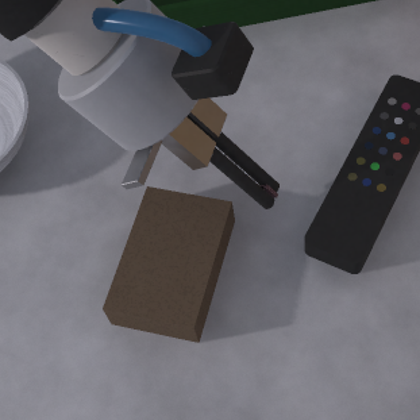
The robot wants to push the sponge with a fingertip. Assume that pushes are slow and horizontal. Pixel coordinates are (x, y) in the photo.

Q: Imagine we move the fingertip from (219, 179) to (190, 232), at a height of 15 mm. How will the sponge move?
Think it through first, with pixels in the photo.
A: In the photo, it goes mostly down.
The center of mass is at (172, 262).
The push's line passes through the center of mass.
Pushing down, through the center of mass, slides it with almost no turn.
Answer: It slides along with almost no turn.
